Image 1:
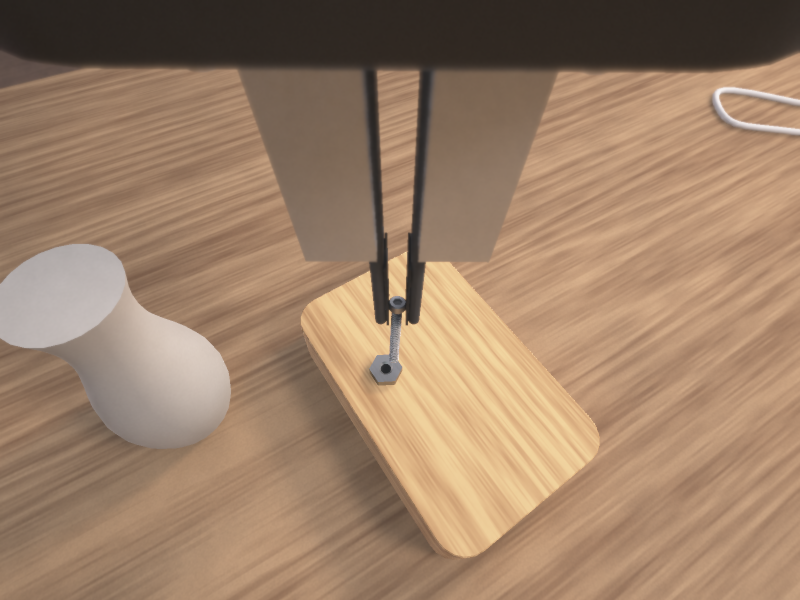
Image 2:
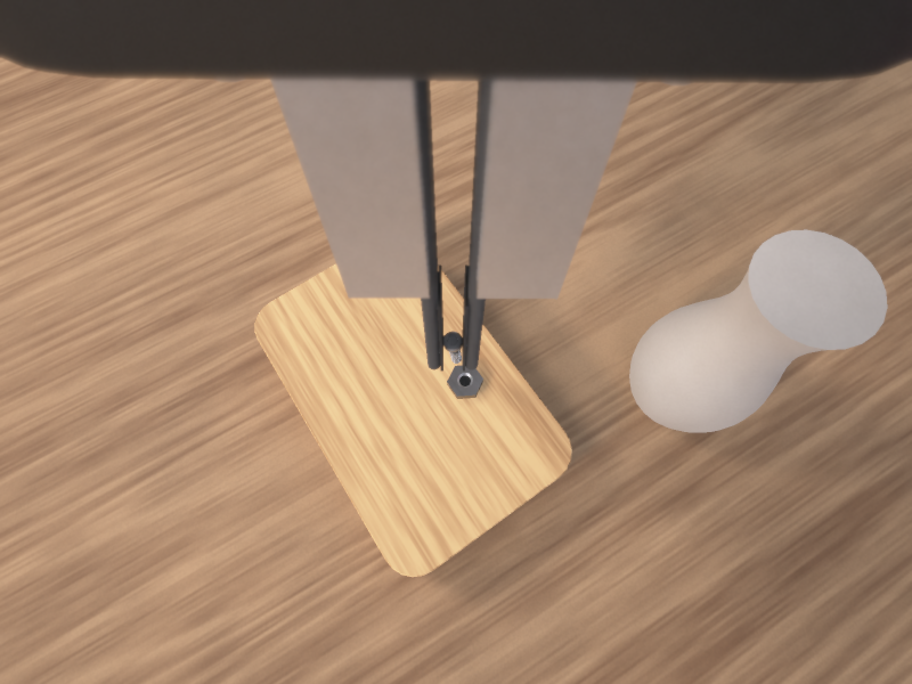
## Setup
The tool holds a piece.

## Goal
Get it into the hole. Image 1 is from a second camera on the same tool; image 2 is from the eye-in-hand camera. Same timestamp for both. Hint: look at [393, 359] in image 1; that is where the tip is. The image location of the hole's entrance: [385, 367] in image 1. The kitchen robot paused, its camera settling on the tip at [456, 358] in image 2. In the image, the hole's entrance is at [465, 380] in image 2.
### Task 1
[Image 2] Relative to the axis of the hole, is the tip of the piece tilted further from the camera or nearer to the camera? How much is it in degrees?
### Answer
Further, 10°

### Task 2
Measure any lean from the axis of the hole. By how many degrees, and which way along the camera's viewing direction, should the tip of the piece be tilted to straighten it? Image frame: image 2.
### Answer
10° toward the camera

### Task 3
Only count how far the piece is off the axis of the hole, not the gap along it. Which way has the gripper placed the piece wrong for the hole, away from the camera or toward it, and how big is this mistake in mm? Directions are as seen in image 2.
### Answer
Away from the camera, 2.7 mm.

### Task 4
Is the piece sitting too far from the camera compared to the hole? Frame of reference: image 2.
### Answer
Yes
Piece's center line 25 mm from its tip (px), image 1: [397, 306]
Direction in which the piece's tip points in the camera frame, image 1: [-0.05, 0.66, 0.75]
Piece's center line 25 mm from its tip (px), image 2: [453, 342]
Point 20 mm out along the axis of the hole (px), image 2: [464, 359]
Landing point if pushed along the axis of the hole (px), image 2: [457, 372]
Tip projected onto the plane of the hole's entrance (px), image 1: [392, 375]

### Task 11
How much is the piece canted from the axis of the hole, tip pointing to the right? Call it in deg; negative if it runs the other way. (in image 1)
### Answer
-1
